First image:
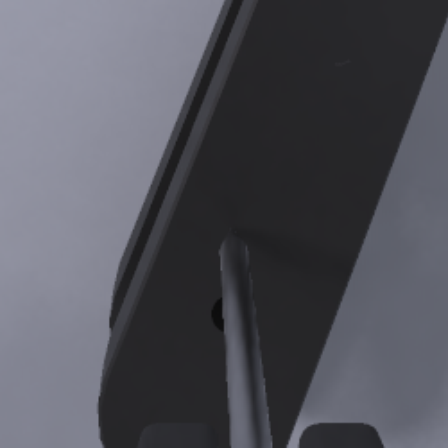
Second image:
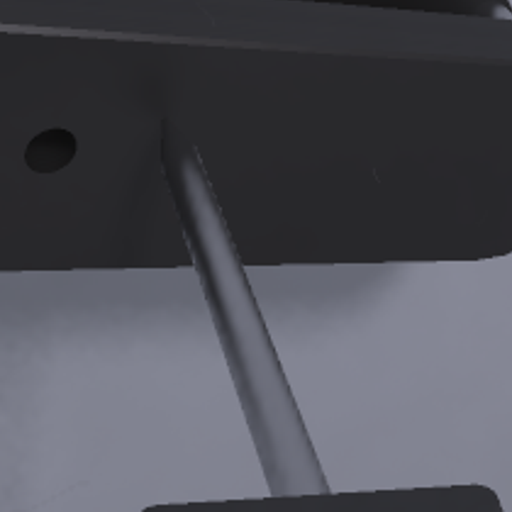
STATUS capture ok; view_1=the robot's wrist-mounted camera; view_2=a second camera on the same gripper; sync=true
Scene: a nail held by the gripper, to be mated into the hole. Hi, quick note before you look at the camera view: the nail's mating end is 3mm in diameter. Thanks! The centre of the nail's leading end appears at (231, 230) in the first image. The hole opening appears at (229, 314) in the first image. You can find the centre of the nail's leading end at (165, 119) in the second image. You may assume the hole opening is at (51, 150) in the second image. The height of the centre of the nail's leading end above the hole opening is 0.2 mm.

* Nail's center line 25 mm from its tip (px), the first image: (246, 394)
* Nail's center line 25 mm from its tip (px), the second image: (270, 410)
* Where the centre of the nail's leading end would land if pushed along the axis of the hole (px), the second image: (164, 118)
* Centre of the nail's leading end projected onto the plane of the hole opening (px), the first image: (231, 229)

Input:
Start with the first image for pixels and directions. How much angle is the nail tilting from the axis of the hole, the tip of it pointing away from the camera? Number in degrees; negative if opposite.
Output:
0

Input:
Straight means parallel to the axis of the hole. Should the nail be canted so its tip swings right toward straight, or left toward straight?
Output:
Left

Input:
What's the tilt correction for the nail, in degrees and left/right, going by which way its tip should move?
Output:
2° left

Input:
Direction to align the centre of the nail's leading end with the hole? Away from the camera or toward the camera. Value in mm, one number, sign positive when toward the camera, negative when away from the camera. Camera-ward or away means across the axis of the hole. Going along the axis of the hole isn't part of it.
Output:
-9.0

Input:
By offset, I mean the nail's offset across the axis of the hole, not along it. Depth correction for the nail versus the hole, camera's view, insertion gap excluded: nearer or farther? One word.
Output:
farther
